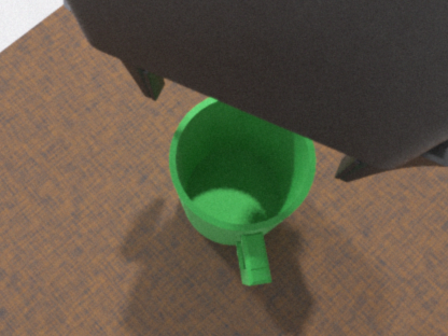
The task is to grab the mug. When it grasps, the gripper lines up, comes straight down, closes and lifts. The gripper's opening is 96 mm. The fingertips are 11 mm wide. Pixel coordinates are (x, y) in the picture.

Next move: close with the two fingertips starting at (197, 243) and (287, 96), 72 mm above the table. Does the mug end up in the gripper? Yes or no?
Yes
